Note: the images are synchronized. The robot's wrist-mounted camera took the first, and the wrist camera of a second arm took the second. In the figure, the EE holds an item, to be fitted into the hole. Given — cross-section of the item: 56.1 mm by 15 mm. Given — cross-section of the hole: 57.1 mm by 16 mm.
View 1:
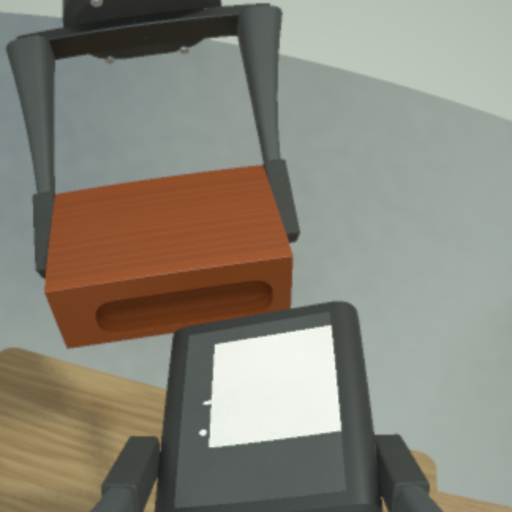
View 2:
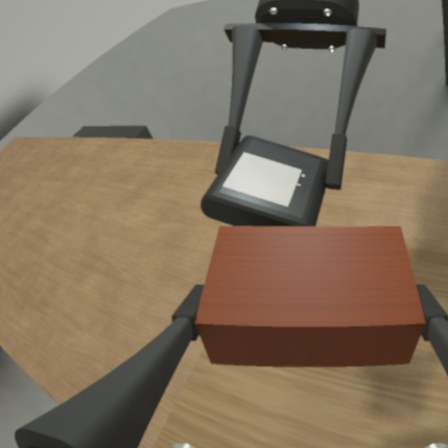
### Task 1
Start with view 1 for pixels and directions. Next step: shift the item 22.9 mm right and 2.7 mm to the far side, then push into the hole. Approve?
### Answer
Not yet. That move goes the wrong way. Tilt the item's back end 10° right, pivoting on its leading end. Roll it 14° clockwise, as seen from its back end. Move the item 22.9 mm left and 2.7 mm to the far side. Then slide it straight in.

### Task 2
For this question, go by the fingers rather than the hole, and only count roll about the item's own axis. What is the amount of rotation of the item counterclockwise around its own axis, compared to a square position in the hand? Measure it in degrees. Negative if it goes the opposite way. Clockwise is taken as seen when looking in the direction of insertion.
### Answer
14
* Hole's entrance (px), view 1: (184, 308)
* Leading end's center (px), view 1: (264, 327)
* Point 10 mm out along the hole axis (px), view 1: (187, 331)
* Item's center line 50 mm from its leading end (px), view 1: (265, 481)
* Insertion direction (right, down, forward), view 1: [-0.19, -0.75, 0.63]
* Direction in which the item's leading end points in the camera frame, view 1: [-0.01, -0.76, 0.65]
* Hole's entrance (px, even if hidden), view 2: (302, 254)
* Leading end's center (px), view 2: (254, 223)
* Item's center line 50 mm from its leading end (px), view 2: (280, 167)
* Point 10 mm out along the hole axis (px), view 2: (302, 238)
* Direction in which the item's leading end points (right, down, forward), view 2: [-0.18, 0.60, -0.78]
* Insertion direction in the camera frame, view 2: [0.00, 0.61, -0.79]
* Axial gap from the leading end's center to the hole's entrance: 16.0 mm
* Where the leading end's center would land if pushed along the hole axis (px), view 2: (250, 246)
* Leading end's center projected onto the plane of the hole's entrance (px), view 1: (254, 288)
